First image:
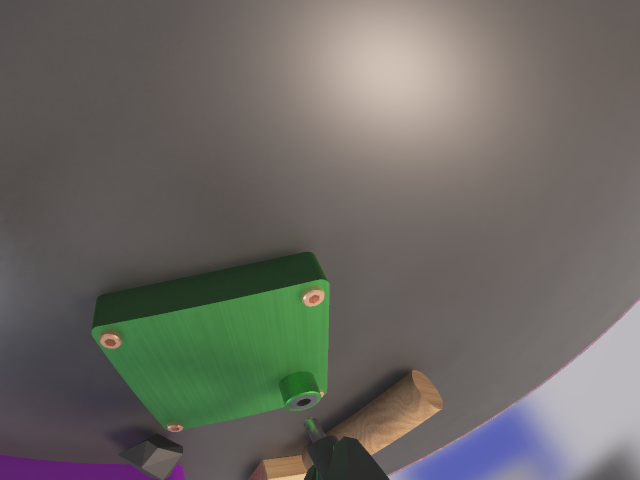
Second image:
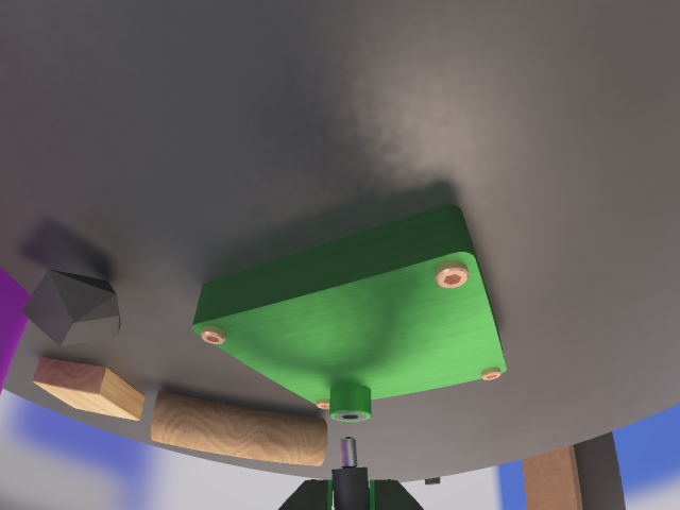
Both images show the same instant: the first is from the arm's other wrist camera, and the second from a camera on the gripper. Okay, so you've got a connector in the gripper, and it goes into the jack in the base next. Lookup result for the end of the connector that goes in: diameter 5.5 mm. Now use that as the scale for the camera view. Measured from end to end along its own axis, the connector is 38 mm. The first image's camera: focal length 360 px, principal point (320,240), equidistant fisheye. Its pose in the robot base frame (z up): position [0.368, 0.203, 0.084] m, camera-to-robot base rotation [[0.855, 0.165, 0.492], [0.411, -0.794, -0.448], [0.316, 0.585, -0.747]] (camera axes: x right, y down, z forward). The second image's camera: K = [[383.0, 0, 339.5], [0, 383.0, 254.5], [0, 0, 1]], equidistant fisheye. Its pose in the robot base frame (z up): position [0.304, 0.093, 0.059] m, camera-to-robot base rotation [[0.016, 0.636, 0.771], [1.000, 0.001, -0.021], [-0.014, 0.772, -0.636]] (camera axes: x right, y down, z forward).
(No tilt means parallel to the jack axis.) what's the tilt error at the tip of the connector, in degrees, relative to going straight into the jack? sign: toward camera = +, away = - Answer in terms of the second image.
+6°
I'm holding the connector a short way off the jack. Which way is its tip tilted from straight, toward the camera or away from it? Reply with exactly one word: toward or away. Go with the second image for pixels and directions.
toward
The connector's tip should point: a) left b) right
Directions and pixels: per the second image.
b
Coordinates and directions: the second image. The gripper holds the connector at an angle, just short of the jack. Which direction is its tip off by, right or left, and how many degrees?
Left, 4 degrees
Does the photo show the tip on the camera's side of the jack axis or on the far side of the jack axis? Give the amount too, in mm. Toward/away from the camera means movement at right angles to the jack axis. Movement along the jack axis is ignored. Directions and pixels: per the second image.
0.3 mm to the far side
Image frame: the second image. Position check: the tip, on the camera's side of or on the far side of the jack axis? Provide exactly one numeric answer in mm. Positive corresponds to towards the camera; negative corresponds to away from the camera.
-0.3
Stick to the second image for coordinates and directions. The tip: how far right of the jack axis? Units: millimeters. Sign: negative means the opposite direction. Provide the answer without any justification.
-1.0
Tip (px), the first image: (309,420)
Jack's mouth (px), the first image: (303,402)
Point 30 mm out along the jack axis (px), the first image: (329,472)
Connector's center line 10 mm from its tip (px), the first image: (320,441)
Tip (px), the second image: (347,437)
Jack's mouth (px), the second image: (350,416)
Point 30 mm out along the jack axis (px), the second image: (349,501)
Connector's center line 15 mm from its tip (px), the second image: (350,480)
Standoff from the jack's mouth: 7.4 mm
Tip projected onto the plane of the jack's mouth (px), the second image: (347,417)
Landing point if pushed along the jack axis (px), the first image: (303,403)
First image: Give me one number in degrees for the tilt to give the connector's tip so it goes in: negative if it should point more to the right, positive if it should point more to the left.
-7°
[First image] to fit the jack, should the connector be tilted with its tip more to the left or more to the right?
right
